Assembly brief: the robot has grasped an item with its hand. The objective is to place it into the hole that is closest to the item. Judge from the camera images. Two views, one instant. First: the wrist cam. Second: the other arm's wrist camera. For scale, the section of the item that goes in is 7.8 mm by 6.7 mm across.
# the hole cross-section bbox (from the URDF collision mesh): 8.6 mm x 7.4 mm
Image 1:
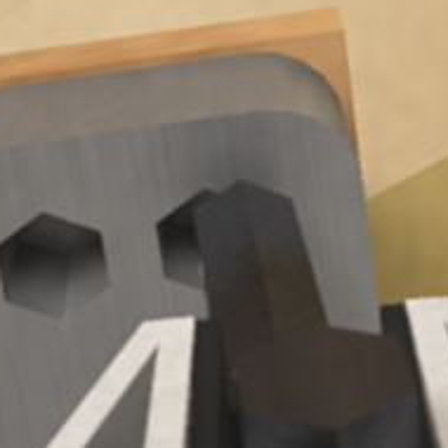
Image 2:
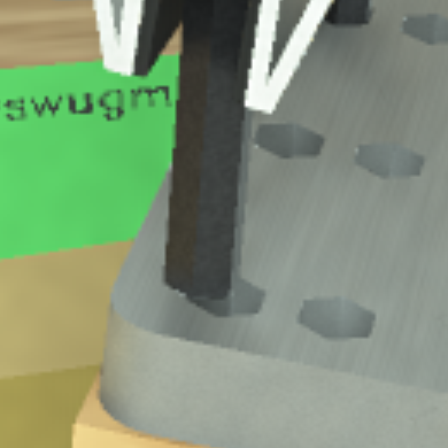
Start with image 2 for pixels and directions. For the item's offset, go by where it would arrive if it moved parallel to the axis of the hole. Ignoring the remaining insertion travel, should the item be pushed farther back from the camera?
Yes.
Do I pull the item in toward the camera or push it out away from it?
Push it out away from the camera, 1.4 mm.
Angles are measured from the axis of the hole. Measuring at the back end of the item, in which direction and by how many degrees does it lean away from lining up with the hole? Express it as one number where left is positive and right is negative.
+3°
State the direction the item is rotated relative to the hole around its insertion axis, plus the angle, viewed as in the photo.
clockwise, 3°
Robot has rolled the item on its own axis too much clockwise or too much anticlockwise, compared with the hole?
clockwise
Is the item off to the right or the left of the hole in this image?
The left
